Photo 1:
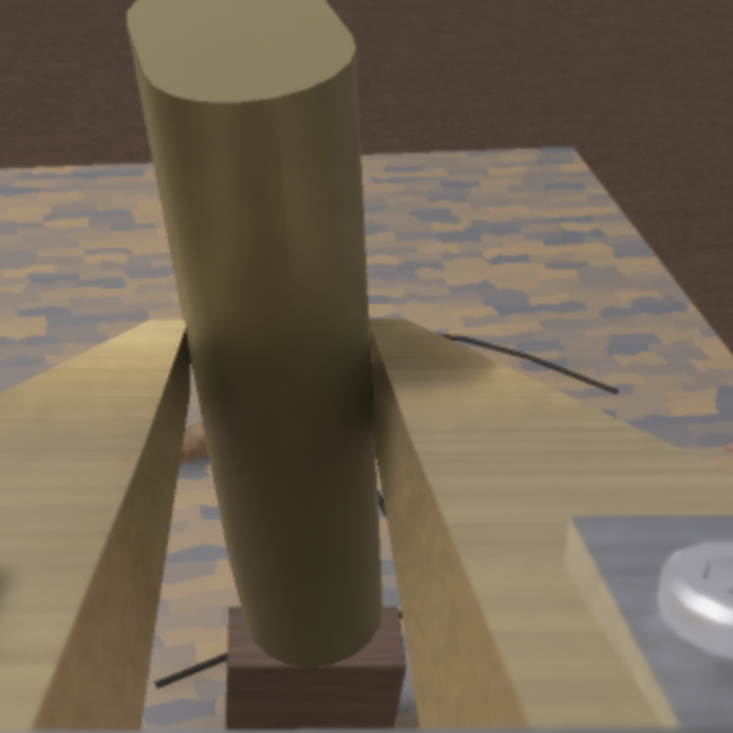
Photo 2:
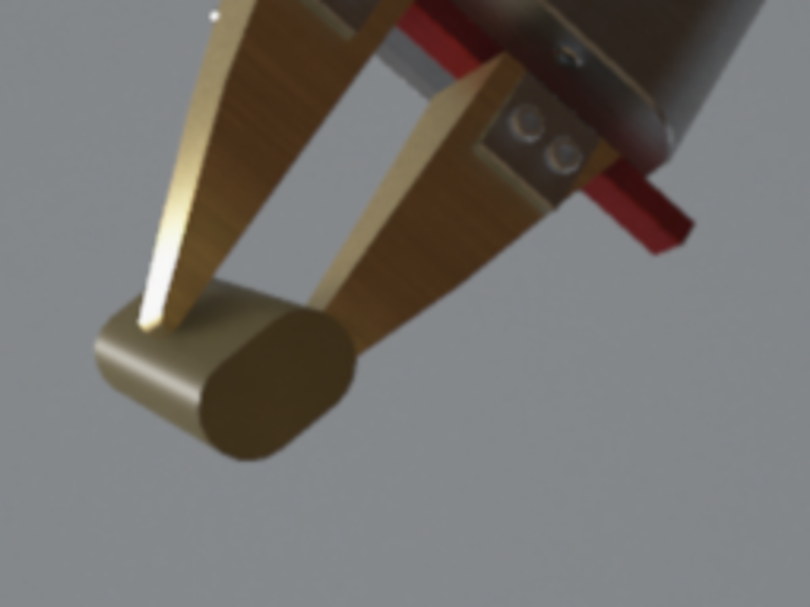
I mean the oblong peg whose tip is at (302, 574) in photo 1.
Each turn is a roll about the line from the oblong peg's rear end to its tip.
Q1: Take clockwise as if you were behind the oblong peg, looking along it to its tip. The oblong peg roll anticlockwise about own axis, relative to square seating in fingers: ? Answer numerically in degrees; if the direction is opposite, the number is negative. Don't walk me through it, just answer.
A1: 13.3
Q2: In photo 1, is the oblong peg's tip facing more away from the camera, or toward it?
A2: away
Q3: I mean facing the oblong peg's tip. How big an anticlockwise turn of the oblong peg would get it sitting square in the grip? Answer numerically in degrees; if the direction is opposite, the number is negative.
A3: 13.3
